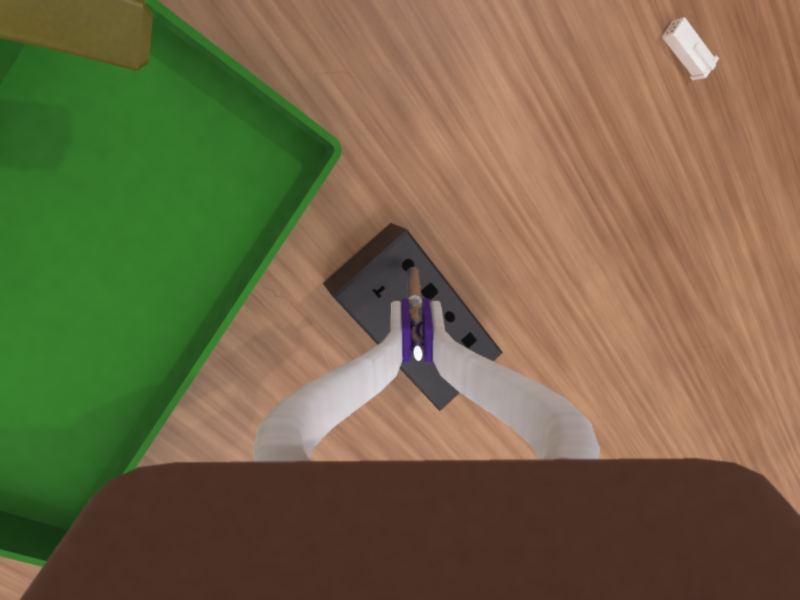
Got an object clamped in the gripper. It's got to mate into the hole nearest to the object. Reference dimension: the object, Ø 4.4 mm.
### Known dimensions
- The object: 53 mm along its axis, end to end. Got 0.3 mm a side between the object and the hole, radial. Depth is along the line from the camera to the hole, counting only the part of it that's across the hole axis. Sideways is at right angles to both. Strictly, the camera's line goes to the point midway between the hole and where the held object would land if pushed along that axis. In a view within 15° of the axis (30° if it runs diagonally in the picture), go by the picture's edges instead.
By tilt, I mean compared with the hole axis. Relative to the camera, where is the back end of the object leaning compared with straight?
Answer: Toward the camera

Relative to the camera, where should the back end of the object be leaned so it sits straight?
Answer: Away from the camera

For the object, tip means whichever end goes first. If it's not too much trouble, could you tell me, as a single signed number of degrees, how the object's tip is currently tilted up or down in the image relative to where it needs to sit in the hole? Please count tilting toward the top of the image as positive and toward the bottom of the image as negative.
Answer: +19°

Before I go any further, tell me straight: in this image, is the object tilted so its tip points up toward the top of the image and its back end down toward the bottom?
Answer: Yes

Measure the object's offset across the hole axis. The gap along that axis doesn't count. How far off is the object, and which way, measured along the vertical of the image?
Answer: 1 mm toward the bottom

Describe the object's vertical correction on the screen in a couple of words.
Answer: Move it up
